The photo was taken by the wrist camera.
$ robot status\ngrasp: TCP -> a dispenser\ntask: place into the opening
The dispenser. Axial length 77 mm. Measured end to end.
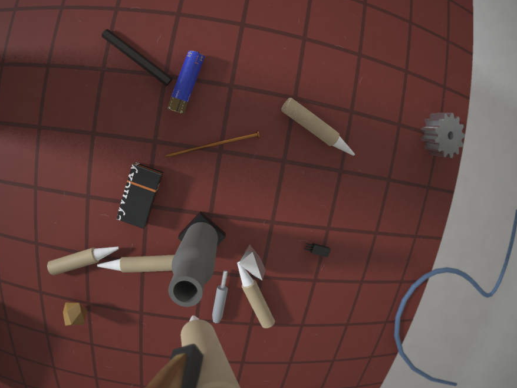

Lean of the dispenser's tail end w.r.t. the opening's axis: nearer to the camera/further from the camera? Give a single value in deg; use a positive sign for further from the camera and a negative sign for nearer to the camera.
-15
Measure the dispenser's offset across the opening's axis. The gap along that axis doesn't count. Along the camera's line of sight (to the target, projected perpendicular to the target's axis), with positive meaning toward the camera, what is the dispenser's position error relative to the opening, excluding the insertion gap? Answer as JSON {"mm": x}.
{"mm": -3.7}
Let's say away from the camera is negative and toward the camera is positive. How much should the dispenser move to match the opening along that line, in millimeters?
+3.7 mm
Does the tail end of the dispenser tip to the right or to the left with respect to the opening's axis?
right
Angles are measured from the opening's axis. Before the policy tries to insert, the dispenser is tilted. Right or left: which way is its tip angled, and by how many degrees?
Left, 7 degrees
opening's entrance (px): [185, 291]
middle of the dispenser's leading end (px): [193, 317]
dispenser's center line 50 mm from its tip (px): [205, 361]
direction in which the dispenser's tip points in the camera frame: [-0.24, 0.12, 0.96]
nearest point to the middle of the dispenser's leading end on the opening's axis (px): [180, 307]
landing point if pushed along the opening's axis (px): [196, 301]
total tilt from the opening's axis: 17 degrees
